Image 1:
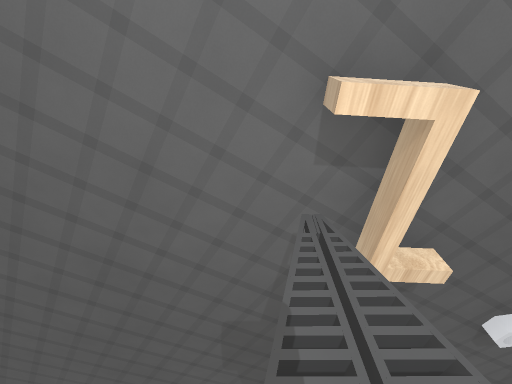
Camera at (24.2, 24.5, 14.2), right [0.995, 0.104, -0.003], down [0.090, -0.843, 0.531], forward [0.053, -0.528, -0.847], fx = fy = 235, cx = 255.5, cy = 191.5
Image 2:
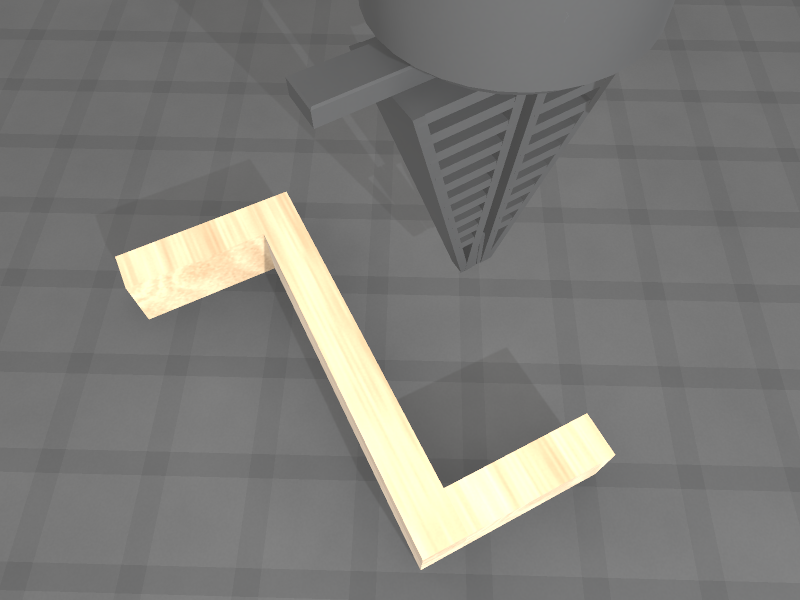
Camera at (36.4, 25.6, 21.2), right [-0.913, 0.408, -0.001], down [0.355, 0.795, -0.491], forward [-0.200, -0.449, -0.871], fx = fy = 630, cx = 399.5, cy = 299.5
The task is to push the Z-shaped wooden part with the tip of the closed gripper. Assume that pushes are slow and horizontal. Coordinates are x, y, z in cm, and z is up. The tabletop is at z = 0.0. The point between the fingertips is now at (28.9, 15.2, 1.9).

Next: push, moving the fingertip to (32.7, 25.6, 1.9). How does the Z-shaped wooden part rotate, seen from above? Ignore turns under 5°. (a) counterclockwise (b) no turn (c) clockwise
c

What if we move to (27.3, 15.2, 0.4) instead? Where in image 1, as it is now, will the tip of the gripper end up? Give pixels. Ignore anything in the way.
(285, 202)
